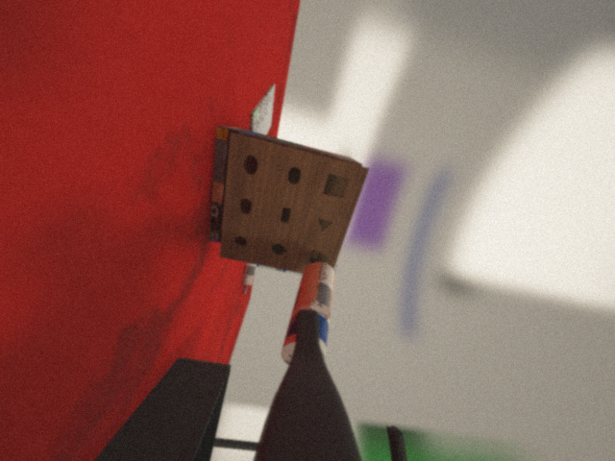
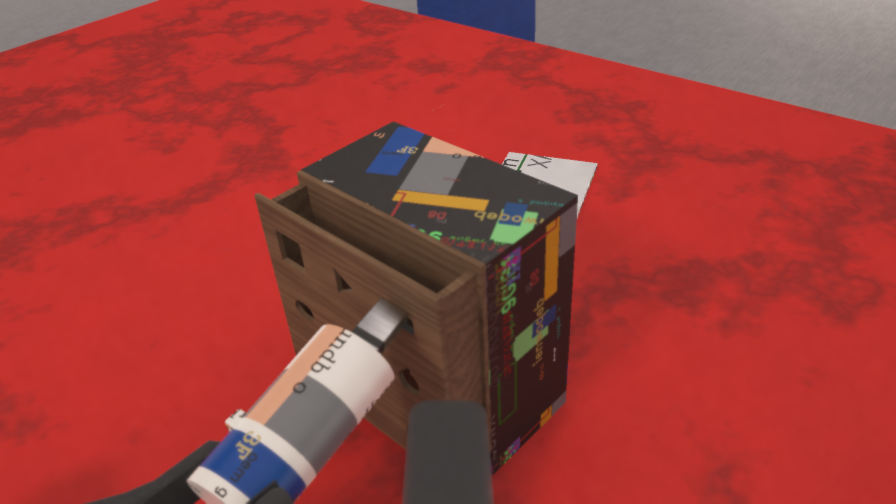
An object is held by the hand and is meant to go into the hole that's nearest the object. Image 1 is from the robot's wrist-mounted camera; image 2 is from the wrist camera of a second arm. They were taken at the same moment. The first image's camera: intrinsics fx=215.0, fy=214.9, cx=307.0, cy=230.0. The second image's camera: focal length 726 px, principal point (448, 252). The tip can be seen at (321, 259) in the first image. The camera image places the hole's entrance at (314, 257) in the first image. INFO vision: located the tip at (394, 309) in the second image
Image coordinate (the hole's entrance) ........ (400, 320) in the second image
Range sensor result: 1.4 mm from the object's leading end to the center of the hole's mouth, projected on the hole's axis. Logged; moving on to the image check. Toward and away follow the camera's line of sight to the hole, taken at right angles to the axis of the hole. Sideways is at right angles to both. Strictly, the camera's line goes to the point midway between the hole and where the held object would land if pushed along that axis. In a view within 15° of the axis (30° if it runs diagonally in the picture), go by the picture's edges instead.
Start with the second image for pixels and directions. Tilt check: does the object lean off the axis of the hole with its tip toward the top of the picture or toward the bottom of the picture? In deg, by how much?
up, 13°
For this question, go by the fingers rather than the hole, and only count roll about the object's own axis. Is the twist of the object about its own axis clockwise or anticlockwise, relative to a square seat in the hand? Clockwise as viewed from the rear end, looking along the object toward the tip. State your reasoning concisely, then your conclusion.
Across its tip, its midline runs from (381, 301) to (407, 316)
Square in the fingers, that would run from (383, 306) to (406, 311)
So it's rolled about 28° clockwise
So: clockwise
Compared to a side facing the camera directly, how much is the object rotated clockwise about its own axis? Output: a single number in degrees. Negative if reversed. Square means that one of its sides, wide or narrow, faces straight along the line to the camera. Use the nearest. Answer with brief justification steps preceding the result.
Across its tip, its midline runs from (381, 301) to (407, 316)
Square to the camera, that would run from (382, 299) to (406, 319)
So it's rolled about 22° anticlockwise
So: -22
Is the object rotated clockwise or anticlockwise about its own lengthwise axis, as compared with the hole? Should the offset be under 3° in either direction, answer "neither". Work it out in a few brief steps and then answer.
Across its tip, its midline runs from (381, 301) to (407, 316)
Matched to the hole, that would run from (382, 304) to (407, 314)
So it's rolled about 13° clockwise
So: clockwise
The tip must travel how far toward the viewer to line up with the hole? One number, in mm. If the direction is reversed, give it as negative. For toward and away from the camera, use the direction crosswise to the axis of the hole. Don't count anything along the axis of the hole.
-3.8
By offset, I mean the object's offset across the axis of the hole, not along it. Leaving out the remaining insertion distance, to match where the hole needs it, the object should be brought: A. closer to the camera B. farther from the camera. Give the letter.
B
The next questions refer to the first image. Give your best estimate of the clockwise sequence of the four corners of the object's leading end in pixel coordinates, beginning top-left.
(321, 253), (327, 256), (321, 264), (315, 261)
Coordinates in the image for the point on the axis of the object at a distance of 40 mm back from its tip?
(313, 302)
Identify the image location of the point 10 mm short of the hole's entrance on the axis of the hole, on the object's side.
(314, 264)
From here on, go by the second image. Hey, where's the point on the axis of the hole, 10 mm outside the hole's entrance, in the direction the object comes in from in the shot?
(376, 338)
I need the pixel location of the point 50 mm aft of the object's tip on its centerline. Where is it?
(282, 441)
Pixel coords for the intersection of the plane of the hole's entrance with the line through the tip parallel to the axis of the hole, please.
(398, 306)
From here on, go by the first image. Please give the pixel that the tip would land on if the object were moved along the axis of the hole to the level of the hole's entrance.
(321, 258)
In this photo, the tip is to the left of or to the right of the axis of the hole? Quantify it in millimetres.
right, 5.1 mm
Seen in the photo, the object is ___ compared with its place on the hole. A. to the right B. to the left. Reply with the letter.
A
